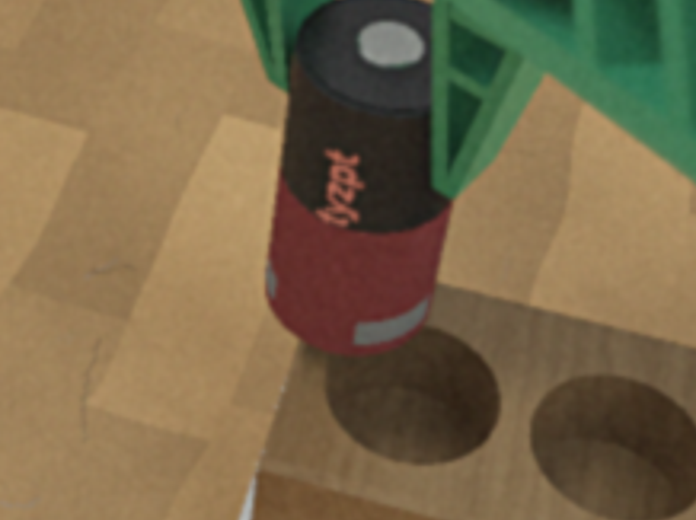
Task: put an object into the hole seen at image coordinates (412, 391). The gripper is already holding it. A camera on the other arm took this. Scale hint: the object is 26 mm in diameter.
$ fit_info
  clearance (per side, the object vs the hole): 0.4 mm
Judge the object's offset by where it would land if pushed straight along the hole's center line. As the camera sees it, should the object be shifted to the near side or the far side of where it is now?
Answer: the near side

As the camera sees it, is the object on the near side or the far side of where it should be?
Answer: the far side

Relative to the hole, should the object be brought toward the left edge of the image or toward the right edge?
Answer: It should be brought toward the right edge.
